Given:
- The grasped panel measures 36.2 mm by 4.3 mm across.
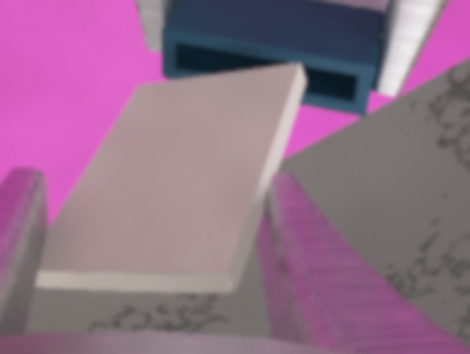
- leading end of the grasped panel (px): (219, 82)
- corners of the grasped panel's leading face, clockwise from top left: (138, 84), (300, 62), (306, 80), (145, 100)
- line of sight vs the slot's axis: 37 degrees
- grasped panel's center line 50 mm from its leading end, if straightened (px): (129, 263)
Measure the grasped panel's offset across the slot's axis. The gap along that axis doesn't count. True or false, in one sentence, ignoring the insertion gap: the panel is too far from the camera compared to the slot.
True, it is too far from the camera.
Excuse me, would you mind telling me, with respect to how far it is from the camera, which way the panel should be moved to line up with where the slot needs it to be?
Nearer the camera
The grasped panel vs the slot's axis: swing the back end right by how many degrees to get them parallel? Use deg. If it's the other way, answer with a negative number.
0
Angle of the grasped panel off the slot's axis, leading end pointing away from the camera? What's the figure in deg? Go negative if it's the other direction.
0
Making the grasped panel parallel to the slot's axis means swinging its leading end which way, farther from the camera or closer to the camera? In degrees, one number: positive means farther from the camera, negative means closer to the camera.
0
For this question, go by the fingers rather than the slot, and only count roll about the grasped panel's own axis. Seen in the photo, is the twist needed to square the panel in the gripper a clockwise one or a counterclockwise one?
It's a clockwise twist.
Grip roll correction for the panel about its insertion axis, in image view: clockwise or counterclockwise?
clockwise
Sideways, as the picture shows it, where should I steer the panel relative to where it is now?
Further right
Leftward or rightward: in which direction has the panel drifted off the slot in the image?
Leftward
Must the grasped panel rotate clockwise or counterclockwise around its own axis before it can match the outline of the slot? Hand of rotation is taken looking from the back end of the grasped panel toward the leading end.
clockwise
